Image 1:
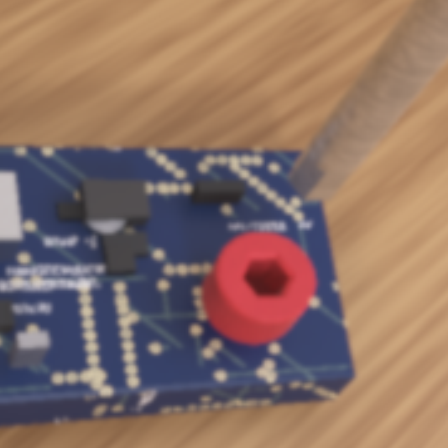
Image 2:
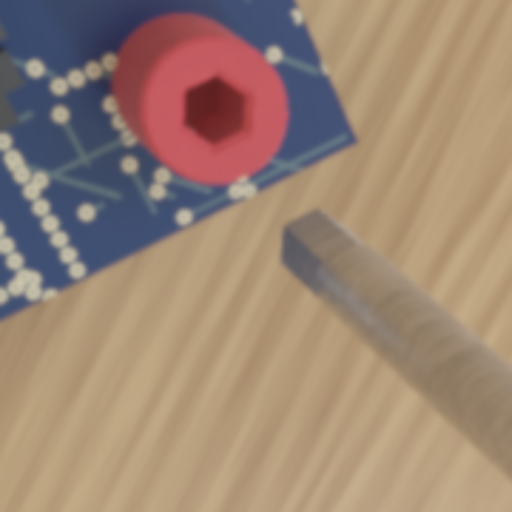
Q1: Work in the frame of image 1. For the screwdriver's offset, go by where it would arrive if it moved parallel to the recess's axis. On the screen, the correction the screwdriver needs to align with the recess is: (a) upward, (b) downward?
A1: (a) upward
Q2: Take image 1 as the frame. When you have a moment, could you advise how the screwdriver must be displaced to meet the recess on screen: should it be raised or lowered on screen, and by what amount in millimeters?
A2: Raised, 2 mm
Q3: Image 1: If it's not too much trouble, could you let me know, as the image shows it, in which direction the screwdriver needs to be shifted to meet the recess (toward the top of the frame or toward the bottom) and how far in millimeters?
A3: Toward the top of the frame, 2 mm
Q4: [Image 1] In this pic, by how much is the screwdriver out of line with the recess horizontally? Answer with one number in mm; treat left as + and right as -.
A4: +4 mm
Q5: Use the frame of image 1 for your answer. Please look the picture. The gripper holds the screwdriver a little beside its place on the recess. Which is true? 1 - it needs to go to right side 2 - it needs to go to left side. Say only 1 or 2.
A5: 1
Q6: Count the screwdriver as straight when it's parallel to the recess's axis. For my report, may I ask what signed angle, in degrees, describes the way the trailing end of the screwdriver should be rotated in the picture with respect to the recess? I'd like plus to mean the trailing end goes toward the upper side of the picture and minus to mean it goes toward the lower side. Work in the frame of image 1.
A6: +2°
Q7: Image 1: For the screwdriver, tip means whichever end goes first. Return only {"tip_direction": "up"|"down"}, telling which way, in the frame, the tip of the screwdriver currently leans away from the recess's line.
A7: {"tip_direction": "up"}
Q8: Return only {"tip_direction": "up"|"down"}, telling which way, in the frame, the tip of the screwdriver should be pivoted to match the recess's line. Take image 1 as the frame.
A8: {"tip_direction": "down"}
